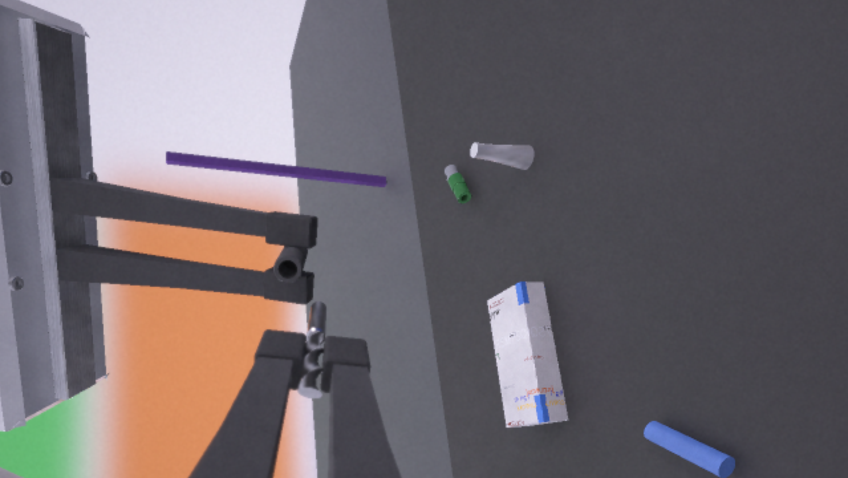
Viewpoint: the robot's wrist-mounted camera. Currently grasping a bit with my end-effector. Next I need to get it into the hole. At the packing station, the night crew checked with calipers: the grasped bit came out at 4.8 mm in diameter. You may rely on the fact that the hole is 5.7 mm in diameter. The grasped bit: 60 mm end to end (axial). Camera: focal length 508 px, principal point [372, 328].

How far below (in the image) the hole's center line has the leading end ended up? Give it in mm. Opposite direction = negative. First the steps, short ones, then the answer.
Leading end at [318, 308], hole at [287, 269]
Gap along the axis ≈ 3.3 mm
Pushed straight in, it lands at [319, 305]
Its miss has a component of 36.8 px toward the bottom of the picture
Scale that way ≈ 3.2 px/mm
Offset = 36.8 / 3.2 = 11.5 mm
Answer: 11.5
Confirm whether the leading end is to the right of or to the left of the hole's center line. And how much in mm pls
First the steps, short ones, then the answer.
Leading end at [318, 308], hole at [287, 269]
Gap along the axis ≈ 3.3 mm
Pushed straight in, it lands at [319, 305]
Its miss has a component of 29.6 px to the right
Scale that way ≈ 3.3 px/mm
Offset = 29.6 / 3.3 = 9.0 mm
Answer: Right, 9.0 mm
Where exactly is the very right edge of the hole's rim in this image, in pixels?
[297, 269]
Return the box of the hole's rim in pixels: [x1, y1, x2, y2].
[278, 260, 297, 278]
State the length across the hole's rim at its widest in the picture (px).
19 px
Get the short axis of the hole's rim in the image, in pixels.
18 px
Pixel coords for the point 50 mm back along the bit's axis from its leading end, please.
[311, 373]
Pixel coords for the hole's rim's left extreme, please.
[278, 269]
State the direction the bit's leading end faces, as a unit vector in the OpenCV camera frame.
[-0.07, -0.31, 0.95]
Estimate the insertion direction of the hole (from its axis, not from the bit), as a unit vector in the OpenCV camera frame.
[-0.07, -0.31, 0.95]
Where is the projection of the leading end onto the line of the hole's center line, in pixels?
[286, 271]
